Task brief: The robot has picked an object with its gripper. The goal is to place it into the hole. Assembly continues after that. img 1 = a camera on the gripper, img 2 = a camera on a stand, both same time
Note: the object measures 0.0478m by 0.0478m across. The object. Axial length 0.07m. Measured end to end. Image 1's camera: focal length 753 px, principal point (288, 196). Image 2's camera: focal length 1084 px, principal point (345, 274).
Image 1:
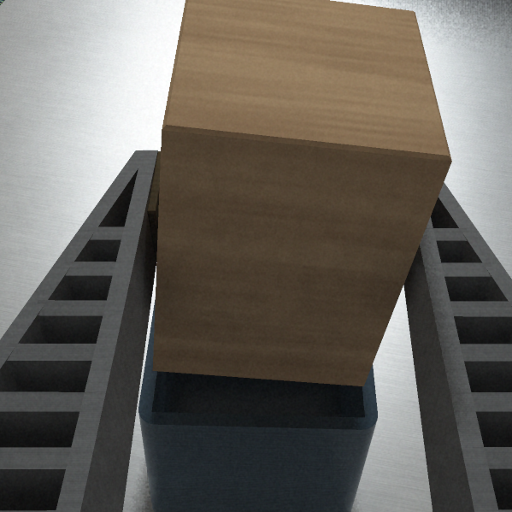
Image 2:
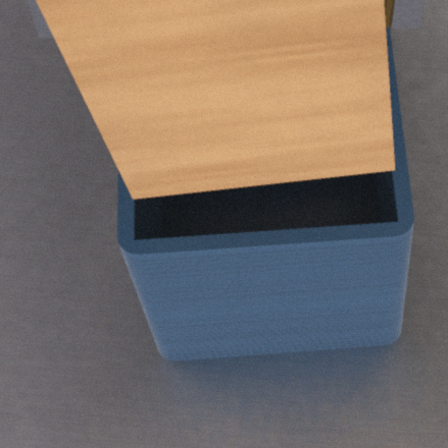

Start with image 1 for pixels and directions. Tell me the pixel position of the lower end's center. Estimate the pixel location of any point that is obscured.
(261, 296)
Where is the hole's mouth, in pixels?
(261, 327)
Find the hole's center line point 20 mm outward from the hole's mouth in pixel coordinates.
(264, 278)
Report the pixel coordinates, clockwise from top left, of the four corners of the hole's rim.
(173, 251), (350, 257), (364, 417), (151, 411)
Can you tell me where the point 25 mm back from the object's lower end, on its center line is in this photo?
(274, 227)
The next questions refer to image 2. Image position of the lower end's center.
(258, 80)
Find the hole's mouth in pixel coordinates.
(260, 122)
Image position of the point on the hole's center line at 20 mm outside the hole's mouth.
(253, 59)
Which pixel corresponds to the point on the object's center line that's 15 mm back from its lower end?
(245, 29)
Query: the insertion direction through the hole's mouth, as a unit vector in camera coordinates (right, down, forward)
[0.00, 0.46, 0.89]
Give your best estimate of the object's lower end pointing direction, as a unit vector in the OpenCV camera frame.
[0.08, 0.45, 0.89]
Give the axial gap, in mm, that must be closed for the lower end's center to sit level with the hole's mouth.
13 mm
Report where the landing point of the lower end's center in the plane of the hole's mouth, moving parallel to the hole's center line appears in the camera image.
(262, 121)
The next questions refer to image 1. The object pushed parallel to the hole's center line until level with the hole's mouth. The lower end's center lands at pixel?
(259, 328)
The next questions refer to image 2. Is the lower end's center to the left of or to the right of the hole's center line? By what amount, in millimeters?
0 mm
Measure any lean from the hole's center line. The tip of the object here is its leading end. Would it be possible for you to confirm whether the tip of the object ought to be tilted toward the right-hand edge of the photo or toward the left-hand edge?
It ought to be tilted toward the left-hand edge.
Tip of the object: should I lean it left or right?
Left.
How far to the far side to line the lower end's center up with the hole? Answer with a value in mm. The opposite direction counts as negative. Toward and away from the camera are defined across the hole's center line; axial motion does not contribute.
0
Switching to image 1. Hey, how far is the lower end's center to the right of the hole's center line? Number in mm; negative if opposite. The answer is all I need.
0
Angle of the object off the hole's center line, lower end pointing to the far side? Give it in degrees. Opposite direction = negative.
-0.3
